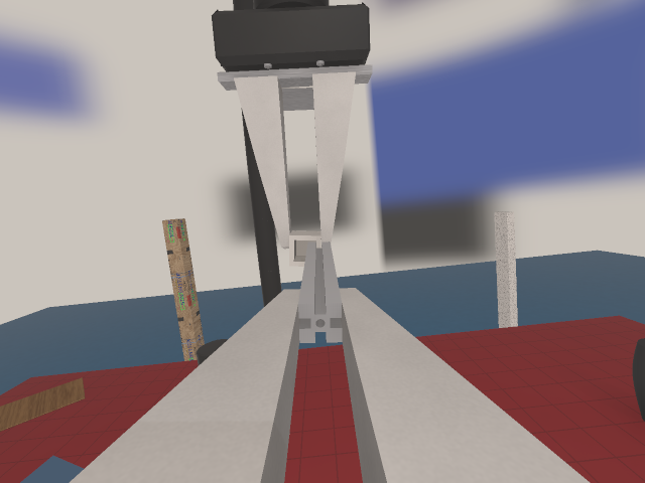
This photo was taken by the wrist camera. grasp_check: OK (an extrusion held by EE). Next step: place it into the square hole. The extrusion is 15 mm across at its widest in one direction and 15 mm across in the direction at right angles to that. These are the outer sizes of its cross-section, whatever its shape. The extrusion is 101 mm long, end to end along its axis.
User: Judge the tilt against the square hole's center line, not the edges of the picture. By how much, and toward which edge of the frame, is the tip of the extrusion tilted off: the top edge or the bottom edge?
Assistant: 2° toward the top edge
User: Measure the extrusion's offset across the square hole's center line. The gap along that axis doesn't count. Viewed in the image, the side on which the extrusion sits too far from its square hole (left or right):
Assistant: Right
